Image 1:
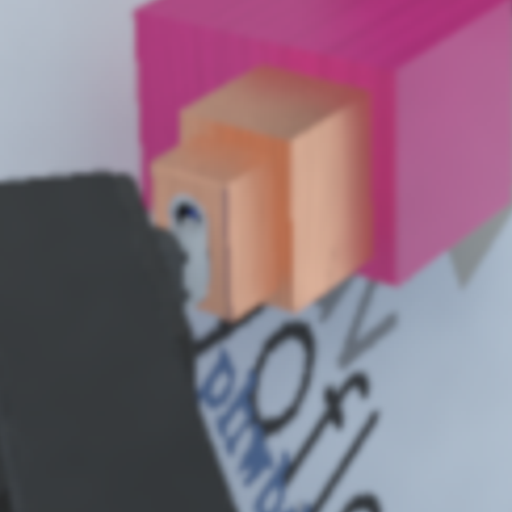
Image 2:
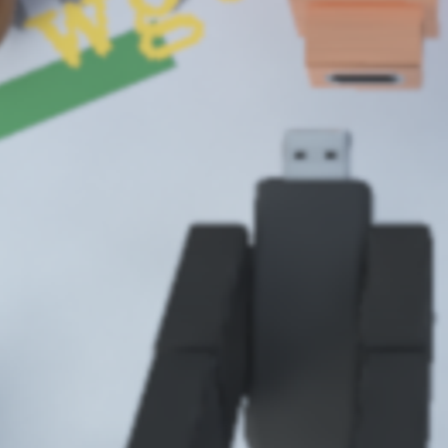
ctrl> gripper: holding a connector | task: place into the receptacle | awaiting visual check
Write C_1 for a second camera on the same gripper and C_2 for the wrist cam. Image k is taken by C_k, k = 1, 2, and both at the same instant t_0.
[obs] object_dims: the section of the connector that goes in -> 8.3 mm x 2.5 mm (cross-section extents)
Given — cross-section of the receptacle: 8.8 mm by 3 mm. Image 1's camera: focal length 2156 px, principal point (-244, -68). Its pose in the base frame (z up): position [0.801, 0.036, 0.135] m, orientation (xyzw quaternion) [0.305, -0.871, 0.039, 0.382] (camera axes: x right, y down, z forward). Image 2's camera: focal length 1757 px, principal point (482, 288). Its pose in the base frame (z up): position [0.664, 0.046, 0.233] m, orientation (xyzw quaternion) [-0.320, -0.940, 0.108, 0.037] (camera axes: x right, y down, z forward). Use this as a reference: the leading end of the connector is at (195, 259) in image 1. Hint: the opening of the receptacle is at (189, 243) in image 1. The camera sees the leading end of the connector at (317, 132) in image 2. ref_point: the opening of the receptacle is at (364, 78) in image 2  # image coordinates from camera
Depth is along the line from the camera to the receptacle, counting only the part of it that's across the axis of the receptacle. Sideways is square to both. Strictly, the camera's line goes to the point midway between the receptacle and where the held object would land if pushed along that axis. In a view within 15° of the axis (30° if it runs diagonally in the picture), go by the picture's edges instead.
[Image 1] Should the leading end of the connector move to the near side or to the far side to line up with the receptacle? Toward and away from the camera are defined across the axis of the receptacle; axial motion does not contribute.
far side

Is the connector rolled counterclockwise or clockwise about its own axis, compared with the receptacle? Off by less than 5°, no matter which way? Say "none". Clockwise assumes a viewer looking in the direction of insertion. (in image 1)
none
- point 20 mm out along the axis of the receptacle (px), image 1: (59, 328)
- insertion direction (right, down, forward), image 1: [0.72, -0.29, 0.63]
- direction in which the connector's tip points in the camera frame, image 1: [0.72, -0.28, 0.64]
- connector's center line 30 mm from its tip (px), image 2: (307, 374)
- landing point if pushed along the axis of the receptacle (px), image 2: (319, 56)
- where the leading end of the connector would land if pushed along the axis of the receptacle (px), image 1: (257, 218)

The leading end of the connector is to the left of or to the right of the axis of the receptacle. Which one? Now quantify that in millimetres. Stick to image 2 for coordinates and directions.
left, 6 mm
